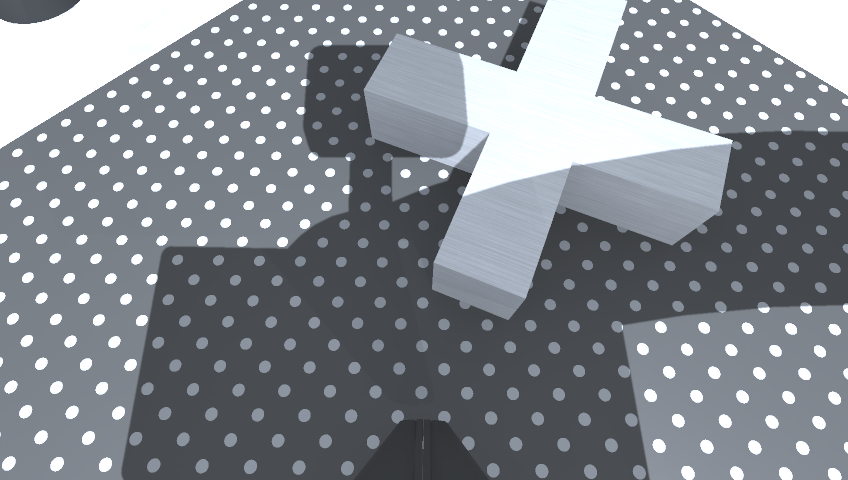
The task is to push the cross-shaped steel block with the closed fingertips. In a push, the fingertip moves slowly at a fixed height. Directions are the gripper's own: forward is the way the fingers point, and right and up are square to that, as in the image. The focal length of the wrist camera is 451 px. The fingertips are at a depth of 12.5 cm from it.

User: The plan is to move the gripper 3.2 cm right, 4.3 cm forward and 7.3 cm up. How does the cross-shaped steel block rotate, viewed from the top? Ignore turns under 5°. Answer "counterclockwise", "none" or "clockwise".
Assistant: none

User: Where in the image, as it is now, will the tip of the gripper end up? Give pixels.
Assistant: [519, 163]

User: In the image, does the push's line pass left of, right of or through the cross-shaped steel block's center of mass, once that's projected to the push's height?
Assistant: Through it

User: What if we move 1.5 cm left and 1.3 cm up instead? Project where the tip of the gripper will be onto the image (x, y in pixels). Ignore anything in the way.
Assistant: [367, 381]
